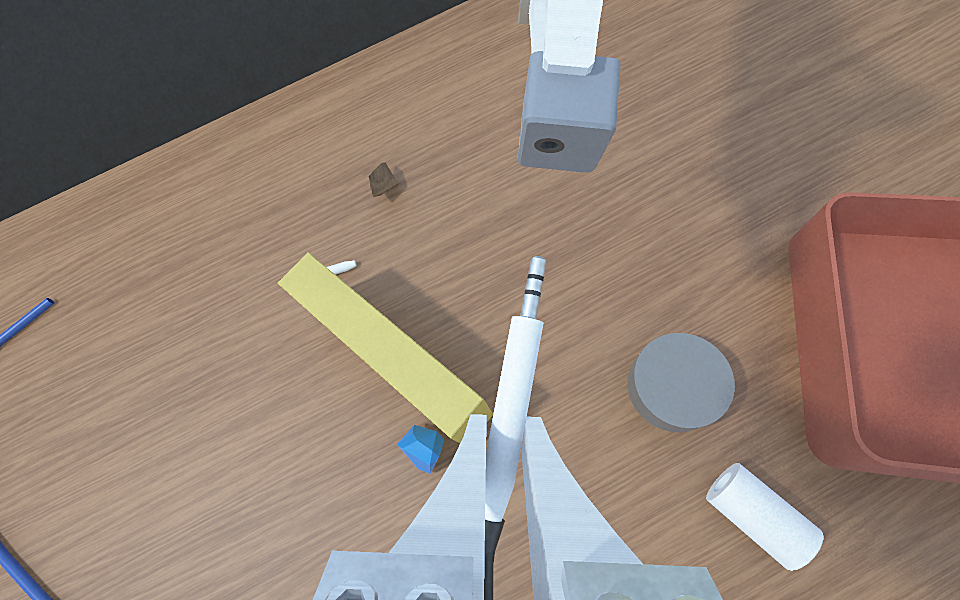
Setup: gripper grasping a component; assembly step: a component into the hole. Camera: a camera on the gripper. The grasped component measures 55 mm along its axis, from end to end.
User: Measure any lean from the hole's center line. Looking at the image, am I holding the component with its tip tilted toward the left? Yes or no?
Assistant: No
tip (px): (539, 257)
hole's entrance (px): (549, 145)
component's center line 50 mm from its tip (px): (495, 492)
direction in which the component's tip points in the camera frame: [0.20, -0.97, 0.16]
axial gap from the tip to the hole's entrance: 26 mm
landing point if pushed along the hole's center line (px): (549, 145)
